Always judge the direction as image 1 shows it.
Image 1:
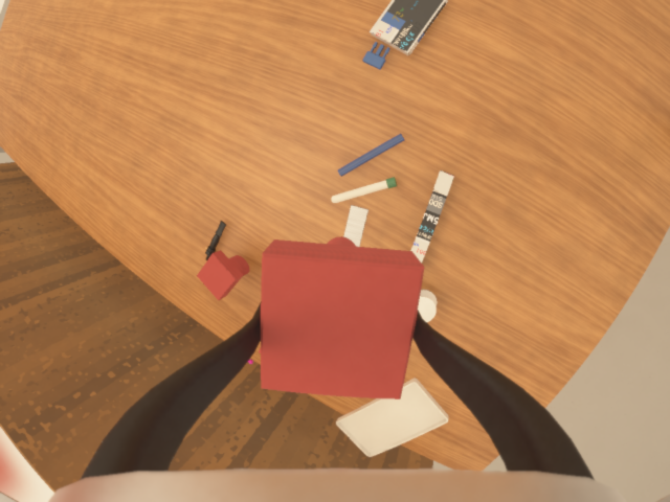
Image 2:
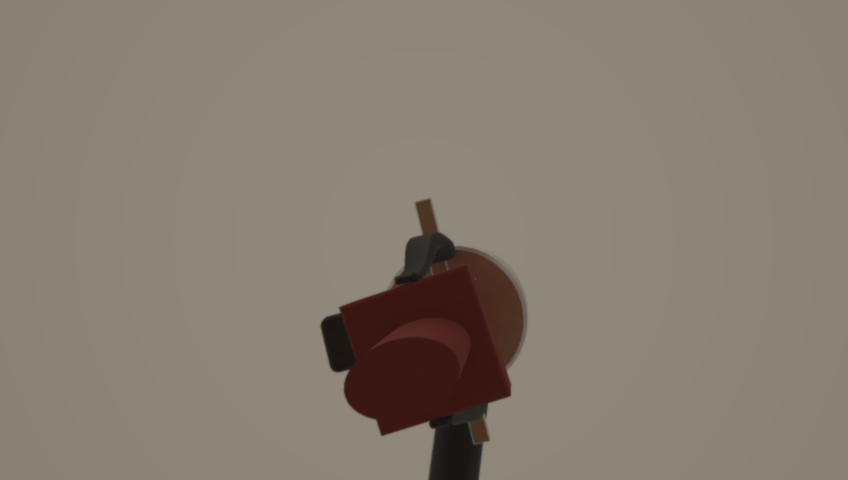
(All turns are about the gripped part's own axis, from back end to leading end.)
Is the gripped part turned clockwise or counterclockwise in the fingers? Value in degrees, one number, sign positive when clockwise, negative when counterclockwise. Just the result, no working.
5
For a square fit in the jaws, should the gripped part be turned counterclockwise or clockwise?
Counterclockwise
